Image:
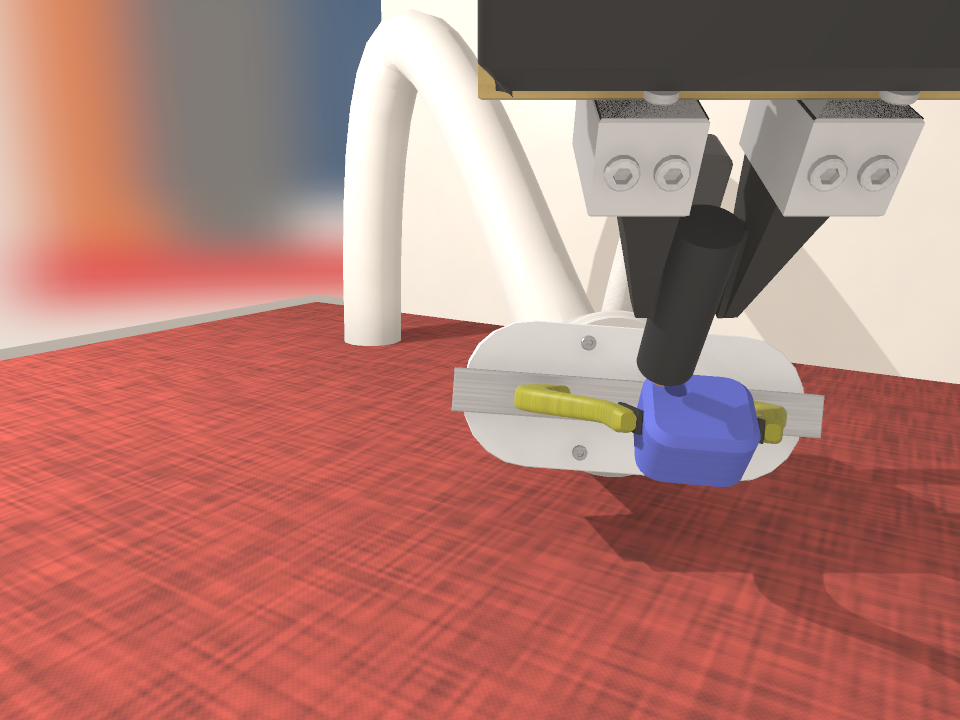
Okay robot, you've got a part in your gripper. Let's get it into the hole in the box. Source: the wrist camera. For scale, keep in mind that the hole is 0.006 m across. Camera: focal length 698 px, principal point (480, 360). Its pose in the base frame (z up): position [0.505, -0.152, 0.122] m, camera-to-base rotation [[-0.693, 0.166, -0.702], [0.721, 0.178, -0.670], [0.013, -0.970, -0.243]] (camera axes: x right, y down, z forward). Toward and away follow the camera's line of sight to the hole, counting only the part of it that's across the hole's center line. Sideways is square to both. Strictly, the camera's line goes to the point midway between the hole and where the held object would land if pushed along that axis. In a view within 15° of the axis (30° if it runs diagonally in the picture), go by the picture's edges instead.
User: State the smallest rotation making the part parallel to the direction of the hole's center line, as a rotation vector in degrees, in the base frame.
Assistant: [2, -2, 0]
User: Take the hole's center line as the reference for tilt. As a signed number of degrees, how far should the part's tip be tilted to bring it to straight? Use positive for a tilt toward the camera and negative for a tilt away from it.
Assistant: +2°
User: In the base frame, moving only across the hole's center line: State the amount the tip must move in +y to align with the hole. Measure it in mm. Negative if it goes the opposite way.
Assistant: 3.2
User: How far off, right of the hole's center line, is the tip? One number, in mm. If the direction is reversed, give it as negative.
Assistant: -4.1
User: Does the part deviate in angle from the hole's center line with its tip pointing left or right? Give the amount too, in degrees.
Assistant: Left, 1°
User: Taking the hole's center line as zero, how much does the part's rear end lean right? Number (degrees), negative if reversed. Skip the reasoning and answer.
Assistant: 1
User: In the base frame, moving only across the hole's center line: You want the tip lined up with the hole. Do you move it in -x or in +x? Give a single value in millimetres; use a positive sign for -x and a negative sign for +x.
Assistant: 2.9
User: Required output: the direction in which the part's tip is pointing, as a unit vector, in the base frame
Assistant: [-0.43, -0.39, -0.81]
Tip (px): (660, 378)
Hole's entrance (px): (676, 387)
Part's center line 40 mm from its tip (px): (701, 248)
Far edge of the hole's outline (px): (678, 378)
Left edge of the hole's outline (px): (664, 383)
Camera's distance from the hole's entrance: 17.5 cm
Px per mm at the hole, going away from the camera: 3.0
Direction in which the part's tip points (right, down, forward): [0.00, 0.65, 0.76]
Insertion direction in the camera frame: [0.00, 0.68, 0.73]
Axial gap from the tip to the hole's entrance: 3.2 mm
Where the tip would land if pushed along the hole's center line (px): (658, 387)
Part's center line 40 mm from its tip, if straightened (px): (699, 242)
